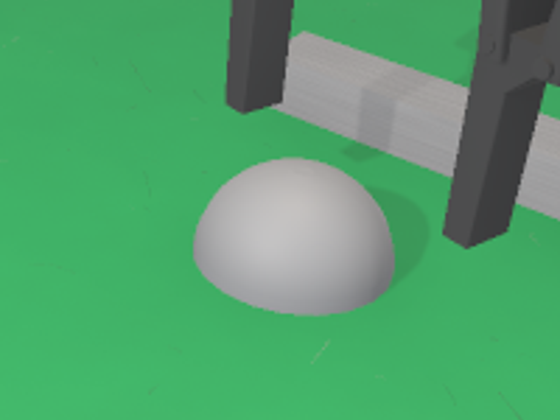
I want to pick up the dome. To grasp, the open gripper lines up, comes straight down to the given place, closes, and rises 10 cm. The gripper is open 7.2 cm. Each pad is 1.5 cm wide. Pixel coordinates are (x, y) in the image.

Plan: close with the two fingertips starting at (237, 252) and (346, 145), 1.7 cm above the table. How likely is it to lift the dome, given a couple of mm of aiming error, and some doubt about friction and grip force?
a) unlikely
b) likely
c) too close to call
c
